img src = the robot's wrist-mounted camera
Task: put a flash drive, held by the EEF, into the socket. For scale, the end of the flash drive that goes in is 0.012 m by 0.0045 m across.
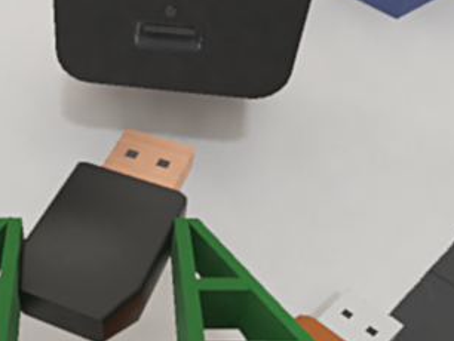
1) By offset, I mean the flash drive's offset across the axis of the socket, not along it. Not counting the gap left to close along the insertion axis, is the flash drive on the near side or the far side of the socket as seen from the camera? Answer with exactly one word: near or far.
far

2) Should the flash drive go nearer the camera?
Yes

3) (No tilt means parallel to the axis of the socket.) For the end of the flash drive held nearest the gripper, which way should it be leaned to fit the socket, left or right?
right

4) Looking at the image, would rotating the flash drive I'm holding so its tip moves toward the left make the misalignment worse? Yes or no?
No

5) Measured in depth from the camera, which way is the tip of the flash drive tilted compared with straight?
Toward the camera

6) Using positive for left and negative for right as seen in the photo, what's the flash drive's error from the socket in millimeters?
-1.8 mm

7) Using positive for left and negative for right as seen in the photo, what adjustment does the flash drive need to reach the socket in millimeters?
+1.8 mm
